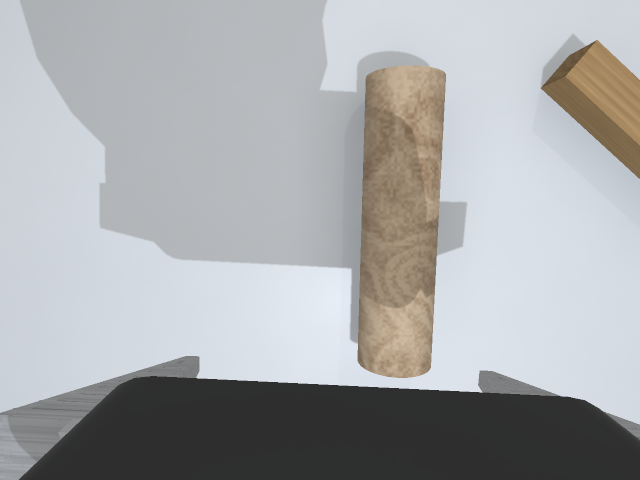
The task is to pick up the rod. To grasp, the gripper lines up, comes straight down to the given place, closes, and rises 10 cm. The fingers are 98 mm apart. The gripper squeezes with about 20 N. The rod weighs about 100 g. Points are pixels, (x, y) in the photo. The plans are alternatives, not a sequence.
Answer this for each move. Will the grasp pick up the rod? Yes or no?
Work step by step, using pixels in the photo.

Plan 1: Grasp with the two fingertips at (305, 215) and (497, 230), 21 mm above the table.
Way in: clear.
The fingers overlap it by 18 mm from their tips.
Width at the pads: 38 mm
Once gripped, the pads press on it about 5° from head-on.
Weight: about 100 g
Center of mass: (399, 225), 1 mm horizontally from the middle of where it's gripped
The pads can hold that.
Answer: Yes

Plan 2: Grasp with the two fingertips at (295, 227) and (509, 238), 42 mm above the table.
Way in: clear.
Between the pads: nothing. They close 4 mm short of it.
Answer: No
